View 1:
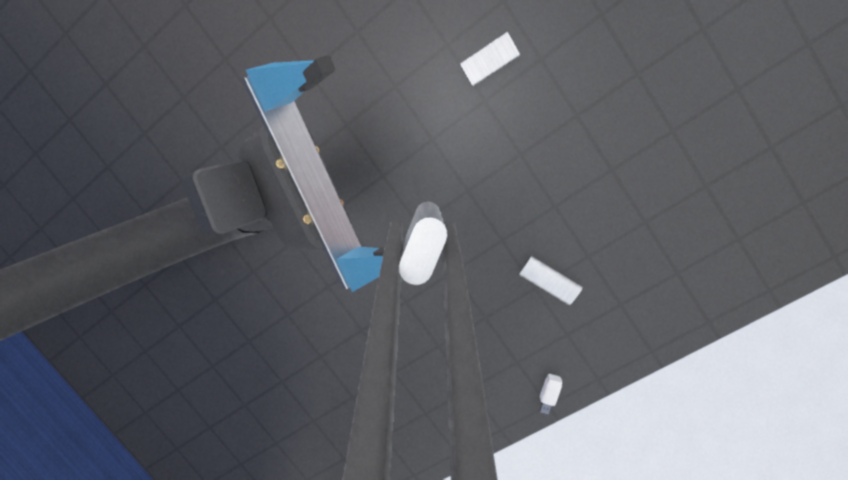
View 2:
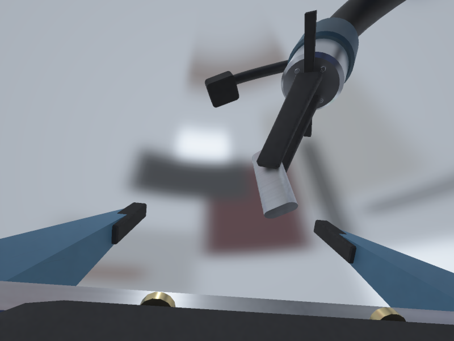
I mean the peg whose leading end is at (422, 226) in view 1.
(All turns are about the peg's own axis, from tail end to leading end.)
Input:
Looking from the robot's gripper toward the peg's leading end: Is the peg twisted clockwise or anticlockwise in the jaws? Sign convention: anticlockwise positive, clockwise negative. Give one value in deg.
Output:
-21

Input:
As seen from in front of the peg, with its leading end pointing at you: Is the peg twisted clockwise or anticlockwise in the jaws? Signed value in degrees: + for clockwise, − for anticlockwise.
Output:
-21
